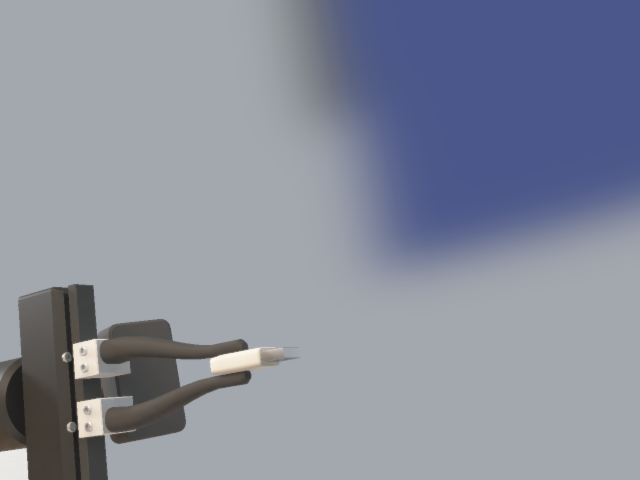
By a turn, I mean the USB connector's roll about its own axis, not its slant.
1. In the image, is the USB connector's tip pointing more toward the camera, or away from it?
toward
